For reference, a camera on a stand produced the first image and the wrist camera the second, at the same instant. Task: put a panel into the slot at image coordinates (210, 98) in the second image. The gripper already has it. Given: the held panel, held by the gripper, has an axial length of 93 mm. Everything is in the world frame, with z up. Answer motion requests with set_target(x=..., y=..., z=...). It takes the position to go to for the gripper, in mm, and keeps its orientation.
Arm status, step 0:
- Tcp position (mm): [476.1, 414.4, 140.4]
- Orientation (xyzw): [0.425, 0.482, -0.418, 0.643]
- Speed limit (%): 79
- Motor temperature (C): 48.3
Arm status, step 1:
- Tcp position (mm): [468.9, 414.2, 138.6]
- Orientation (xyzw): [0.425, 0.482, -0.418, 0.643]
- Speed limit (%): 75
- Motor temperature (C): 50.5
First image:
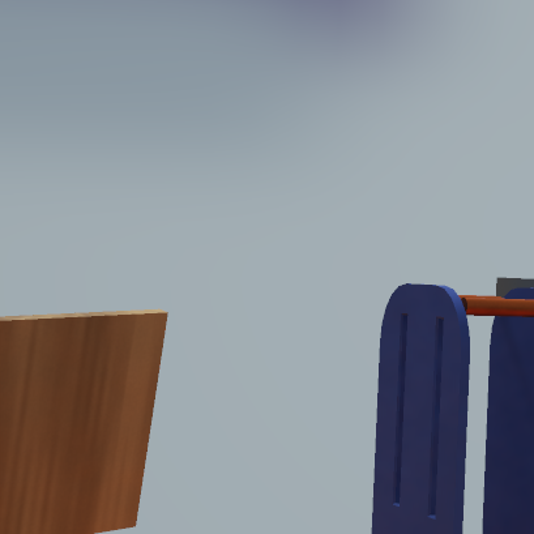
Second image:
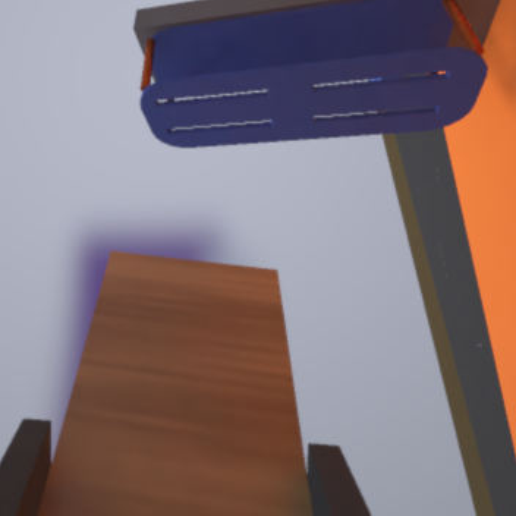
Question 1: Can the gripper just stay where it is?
set_target(x=468.9, y=414.2, z=138.6)
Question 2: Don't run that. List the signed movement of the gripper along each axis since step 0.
[-7.2, -0.2, -1.8]
